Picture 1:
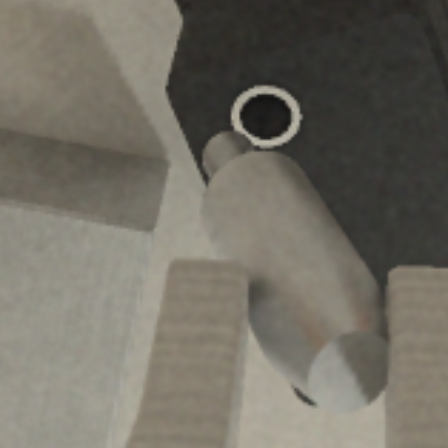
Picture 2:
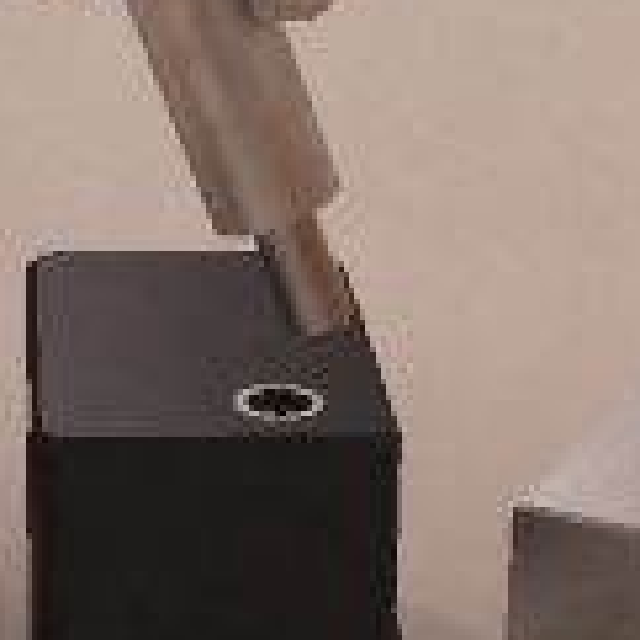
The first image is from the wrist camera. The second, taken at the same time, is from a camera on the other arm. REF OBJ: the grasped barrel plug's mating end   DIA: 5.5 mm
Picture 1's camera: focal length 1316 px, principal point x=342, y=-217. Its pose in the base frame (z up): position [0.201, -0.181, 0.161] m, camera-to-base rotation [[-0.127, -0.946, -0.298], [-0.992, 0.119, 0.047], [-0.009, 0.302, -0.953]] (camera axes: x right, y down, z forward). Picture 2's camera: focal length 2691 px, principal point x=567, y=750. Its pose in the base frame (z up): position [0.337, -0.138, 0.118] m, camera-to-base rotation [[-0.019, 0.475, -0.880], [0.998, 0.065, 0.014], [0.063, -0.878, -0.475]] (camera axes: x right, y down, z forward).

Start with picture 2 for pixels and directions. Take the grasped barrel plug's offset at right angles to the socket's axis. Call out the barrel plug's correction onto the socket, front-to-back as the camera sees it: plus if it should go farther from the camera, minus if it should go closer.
+0.8 mm
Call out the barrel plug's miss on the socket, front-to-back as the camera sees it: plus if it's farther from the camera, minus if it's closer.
-0.8 mm
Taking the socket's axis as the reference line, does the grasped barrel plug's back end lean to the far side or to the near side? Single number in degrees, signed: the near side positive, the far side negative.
1
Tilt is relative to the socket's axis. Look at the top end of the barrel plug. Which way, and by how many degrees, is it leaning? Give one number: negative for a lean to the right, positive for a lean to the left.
+21°
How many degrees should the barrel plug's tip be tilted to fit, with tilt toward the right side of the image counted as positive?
-21°
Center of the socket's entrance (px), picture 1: x=266, y=116
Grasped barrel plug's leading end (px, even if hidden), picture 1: x=226, y=151
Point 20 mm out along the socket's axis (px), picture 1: x=252, y=231
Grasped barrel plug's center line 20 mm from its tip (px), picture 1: x=282, y=251
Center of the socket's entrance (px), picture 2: x=278, y=402
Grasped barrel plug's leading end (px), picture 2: x=324, y=330
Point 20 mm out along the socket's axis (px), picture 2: x=281, y=166
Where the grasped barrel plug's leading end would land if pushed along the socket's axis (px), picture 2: x=322, y=407
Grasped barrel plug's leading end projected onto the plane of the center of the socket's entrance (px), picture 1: x=231, y=116
